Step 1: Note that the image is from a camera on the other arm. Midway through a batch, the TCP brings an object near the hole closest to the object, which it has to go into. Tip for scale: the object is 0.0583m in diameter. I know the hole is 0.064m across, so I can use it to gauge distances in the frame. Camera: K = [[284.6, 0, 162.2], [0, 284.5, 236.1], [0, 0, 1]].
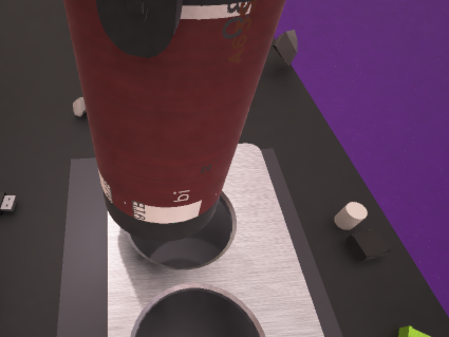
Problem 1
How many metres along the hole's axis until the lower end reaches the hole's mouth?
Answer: 0.0236 m

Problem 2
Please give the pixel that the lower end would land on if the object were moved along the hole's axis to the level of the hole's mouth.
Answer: (160, 219)

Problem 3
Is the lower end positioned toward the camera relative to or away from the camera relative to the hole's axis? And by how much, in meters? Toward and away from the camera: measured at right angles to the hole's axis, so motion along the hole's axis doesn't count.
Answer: Toward, 0.0027 m

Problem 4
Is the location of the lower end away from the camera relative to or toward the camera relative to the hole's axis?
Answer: Toward

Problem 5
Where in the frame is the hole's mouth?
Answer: (180, 217)

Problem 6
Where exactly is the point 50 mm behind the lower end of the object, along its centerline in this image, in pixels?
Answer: (166, 110)

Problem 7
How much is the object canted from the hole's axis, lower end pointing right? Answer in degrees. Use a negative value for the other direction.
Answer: -1.1

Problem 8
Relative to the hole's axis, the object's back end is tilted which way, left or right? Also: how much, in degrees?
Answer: Right, 1.1°

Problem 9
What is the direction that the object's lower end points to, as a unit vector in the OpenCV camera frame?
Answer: [-0.04, 0.52, 0.85]

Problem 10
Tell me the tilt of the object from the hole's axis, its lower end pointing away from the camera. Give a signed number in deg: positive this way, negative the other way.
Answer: -3.5

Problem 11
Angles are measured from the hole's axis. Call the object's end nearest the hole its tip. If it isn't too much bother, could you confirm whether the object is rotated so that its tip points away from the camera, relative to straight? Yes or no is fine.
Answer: No

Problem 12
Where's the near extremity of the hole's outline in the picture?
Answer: (177, 266)

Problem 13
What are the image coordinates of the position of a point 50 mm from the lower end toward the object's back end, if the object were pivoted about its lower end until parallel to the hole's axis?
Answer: (163, 115)

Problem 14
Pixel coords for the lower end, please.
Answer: (161, 196)

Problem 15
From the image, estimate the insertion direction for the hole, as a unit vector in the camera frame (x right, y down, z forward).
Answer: [-0.02, 0.47, 0.88]

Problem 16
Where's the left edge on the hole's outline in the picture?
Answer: (127, 213)
